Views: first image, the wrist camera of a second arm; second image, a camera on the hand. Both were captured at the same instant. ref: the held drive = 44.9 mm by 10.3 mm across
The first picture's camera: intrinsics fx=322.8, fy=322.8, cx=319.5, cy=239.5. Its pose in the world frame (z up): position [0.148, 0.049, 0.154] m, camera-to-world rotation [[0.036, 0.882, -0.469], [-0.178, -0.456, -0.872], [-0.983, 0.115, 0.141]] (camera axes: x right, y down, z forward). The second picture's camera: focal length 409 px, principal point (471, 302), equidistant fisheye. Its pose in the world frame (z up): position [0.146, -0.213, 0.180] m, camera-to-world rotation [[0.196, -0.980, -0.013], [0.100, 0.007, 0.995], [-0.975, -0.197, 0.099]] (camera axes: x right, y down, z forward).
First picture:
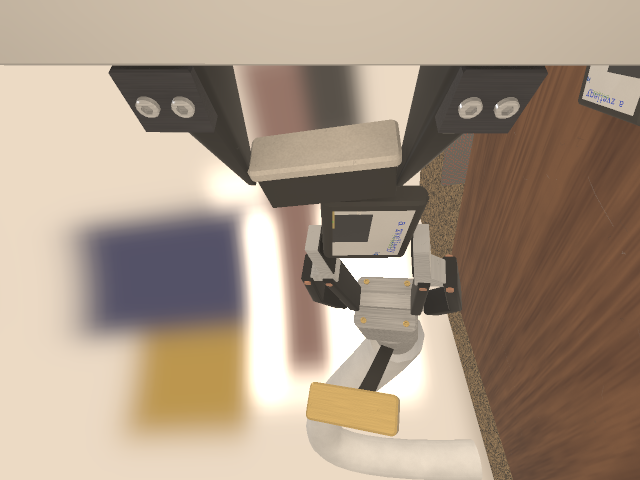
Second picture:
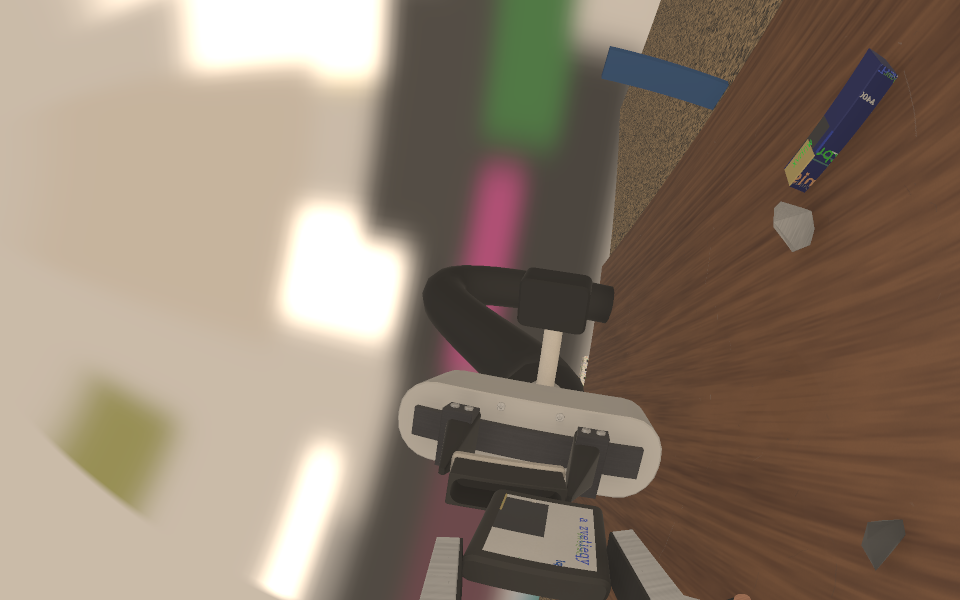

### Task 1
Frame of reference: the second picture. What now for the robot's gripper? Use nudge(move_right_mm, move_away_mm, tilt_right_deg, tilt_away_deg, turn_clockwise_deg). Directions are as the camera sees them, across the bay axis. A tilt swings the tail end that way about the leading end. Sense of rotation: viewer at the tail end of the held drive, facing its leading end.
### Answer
nudge(-16.4, -3.2, 8, 3, 0)
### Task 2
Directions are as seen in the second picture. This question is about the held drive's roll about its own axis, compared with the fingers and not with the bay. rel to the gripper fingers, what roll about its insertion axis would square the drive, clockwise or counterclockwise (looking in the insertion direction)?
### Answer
counterclockwise
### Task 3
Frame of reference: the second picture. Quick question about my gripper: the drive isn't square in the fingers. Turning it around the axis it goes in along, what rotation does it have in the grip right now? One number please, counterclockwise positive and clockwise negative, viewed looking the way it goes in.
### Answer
-8°
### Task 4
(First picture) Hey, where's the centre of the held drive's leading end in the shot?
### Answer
(374, 193)
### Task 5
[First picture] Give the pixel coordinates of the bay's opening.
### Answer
(332, 187)
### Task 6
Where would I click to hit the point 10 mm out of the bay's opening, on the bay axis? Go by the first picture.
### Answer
(335, 201)
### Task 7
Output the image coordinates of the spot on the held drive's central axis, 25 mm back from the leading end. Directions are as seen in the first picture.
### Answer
(368, 224)
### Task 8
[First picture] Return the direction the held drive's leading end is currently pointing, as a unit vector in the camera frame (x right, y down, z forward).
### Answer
[-0.04, -0.47, -0.88]
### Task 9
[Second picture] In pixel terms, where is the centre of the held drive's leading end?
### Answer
(547, 508)
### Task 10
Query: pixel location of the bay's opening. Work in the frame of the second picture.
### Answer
(506, 498)
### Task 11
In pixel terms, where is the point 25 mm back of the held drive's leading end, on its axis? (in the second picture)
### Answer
(542, 538)
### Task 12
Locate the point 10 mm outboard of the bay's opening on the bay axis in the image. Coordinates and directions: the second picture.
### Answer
(505, 509)
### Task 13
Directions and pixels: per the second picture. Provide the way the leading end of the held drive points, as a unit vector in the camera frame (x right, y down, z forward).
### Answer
[0.24, 0.04, 0.97]
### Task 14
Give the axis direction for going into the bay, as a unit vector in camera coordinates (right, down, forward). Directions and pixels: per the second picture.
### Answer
[0.09, 0.01, 1.00]
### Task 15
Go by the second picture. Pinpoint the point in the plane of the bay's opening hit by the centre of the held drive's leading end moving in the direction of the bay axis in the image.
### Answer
(546, 501)
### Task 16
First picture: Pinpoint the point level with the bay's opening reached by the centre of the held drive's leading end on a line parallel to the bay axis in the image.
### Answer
(373, 185)
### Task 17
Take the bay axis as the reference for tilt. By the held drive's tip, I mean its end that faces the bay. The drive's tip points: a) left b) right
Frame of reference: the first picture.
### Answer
b
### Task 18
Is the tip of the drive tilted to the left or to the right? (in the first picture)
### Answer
The tip is tilted to the right.
